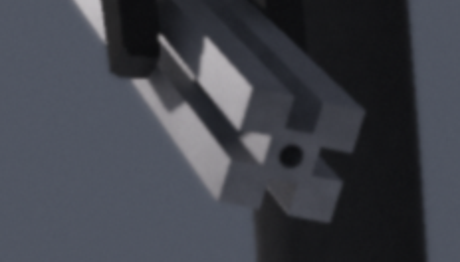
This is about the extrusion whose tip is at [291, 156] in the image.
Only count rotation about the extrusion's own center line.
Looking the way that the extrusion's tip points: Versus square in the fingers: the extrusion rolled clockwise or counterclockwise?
Counterclockwise
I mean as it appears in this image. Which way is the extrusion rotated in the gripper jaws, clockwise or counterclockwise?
Clockwise
